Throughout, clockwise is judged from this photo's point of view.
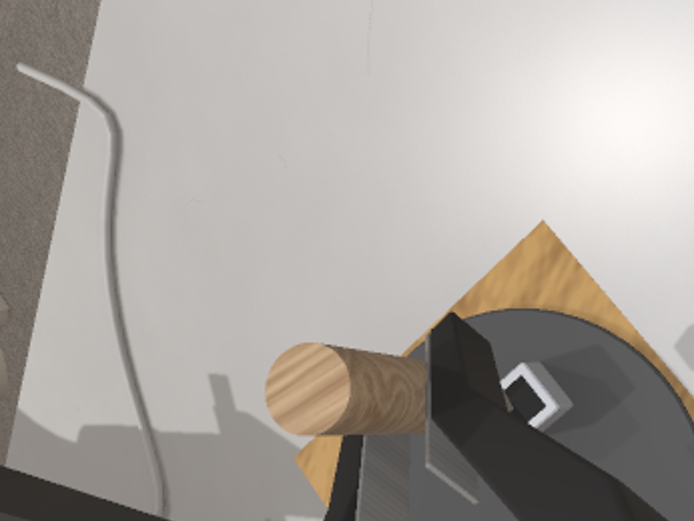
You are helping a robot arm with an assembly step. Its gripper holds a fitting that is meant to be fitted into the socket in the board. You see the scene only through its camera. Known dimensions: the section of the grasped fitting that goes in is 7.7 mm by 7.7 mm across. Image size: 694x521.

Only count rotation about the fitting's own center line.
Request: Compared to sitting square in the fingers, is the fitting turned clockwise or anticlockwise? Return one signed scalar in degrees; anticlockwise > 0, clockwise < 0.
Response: -9.3
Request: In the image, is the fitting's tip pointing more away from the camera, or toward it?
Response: away
